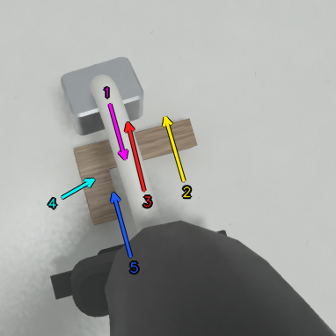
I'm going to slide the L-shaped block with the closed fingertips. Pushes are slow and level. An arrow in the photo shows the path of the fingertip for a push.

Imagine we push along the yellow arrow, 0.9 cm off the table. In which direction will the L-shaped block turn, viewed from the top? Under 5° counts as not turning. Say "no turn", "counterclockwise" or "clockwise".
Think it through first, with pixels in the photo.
The push goes from (183, 180) to (165, 117).
In the photo, it goes mostly up.
The center of mass is at (124, 162).
The push's line passes right of the center of mass.
Pushing up, right of the center of mass, turns it counterclockwise.
Answer: counterclockwise
